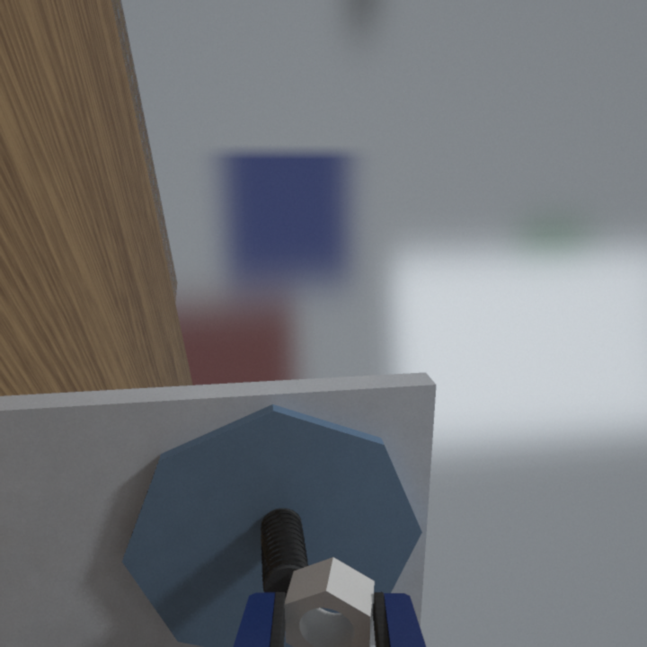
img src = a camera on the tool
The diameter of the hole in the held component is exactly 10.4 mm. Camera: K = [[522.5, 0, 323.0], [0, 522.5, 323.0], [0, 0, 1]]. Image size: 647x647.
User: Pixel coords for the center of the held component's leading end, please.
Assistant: (333, 593)
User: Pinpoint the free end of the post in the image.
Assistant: (287, 586)
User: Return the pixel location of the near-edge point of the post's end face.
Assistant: (283, 567)
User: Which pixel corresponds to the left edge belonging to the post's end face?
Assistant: (263, 591)
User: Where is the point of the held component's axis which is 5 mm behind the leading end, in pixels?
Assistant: (329, 614)
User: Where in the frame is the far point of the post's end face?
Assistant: (290, 604)
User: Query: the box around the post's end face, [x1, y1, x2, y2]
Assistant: [263, 566, 310, 605]
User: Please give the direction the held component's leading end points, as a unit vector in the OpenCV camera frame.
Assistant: [0.17, -0.32, 0.93]
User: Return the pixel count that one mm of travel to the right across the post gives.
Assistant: 5.0
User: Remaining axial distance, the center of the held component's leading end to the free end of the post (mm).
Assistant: 3 mm
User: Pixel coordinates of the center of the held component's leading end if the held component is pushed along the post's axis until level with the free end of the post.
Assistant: (331, 583)
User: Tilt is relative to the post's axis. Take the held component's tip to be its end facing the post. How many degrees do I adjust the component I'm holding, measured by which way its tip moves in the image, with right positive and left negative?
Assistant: -18°
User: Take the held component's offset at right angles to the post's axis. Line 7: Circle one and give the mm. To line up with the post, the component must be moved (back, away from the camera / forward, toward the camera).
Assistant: Forward, toward the camera, 1 mm
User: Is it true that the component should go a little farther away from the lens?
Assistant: No
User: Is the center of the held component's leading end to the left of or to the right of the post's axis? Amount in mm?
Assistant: right, 9 mm
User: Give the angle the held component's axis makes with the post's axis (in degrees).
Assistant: 18°
